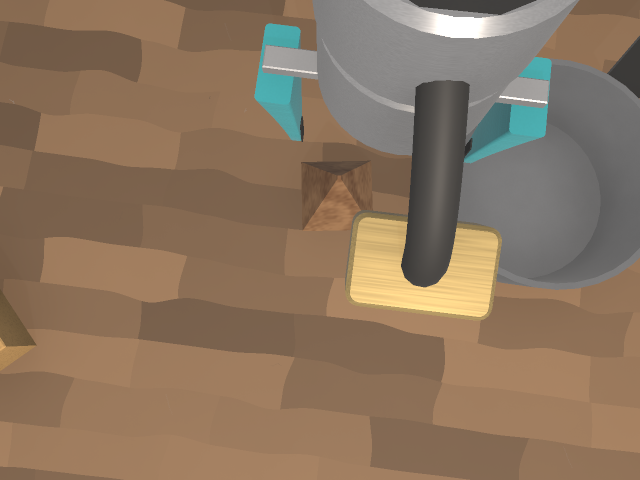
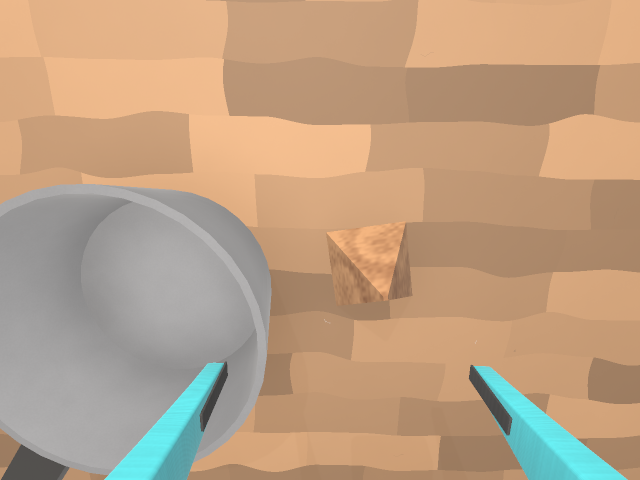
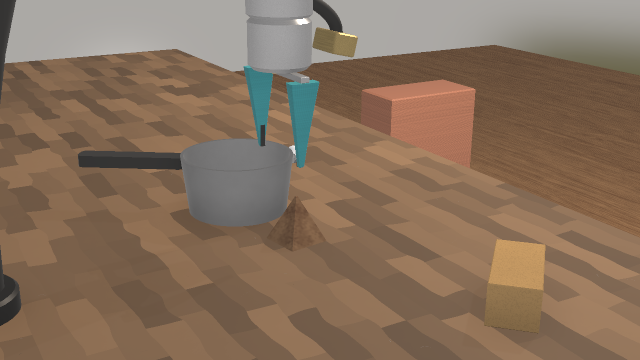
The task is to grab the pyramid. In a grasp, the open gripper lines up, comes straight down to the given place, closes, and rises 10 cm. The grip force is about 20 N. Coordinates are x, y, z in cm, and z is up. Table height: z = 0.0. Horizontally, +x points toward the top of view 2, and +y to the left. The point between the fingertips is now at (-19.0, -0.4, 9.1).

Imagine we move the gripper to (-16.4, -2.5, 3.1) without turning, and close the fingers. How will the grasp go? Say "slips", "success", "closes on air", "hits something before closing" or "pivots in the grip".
closes on air

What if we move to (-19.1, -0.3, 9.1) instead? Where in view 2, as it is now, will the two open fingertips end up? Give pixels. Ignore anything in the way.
(223, 370) and (464, 373)

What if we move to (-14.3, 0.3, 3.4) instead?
(240, 206) and (413, 209)

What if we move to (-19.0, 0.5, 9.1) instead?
(201, 368) and (443, 371)
